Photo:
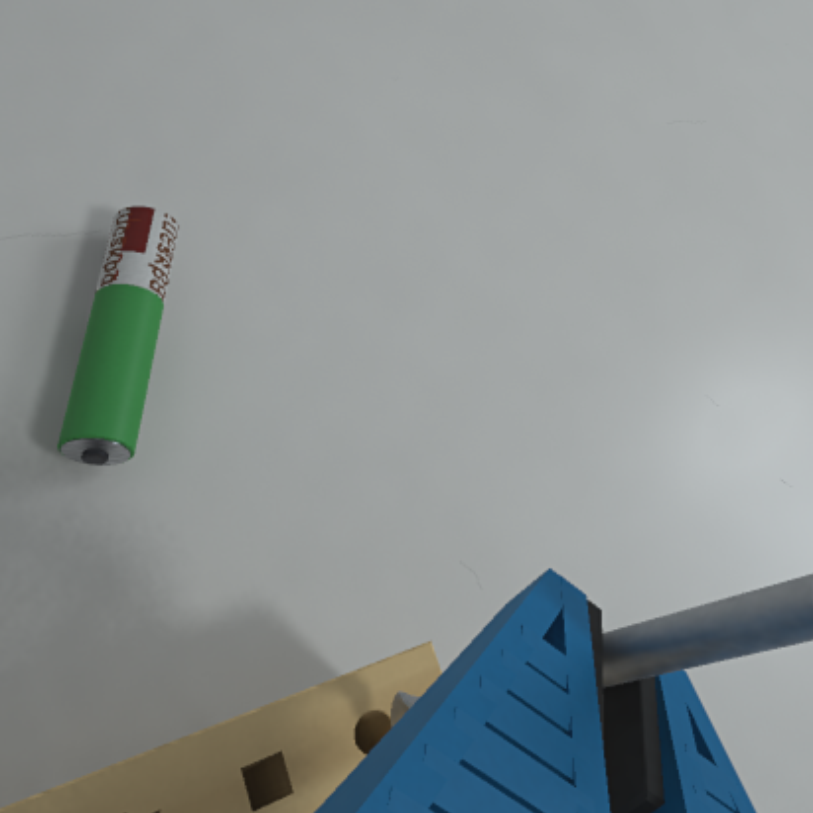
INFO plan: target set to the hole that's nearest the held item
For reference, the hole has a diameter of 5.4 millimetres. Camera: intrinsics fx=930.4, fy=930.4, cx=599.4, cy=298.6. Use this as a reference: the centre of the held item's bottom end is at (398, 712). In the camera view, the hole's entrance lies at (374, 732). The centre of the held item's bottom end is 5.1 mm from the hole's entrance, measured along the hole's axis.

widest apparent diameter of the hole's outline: 46 px
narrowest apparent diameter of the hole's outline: 40 px
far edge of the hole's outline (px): (393, 723)
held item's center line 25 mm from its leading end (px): (514, 682)
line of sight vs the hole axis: 23 deg
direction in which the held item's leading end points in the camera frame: [-0.64, 0.41, 0.65]
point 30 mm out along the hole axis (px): (483, 679)
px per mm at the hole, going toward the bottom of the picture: 8.3
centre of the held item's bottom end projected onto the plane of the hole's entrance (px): (382, 720)
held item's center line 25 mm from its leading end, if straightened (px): (491, 665)

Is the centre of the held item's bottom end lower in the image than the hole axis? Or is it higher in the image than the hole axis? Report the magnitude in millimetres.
higher, 1.0 mm

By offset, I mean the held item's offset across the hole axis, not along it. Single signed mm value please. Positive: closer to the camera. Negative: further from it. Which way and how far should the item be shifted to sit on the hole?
1.5

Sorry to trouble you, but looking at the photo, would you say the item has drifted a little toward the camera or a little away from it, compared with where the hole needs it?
away

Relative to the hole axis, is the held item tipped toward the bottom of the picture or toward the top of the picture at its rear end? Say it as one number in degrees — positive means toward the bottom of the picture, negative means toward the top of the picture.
6

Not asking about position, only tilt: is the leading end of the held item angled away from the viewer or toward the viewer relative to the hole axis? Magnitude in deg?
toward, 4 deg

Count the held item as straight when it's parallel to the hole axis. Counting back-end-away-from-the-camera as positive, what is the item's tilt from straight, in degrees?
4 degrees
